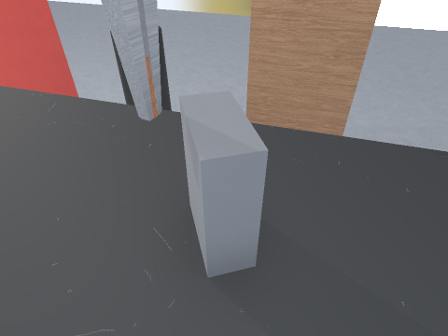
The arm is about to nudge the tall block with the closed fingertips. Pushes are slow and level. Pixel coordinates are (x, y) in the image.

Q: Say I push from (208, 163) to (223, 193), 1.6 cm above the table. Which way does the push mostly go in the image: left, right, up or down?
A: down

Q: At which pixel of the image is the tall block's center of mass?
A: (218, 184)

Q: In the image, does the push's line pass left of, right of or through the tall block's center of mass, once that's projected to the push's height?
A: Right of it

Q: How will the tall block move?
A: It slides, and turns clockwise by about 5° (seen from above).
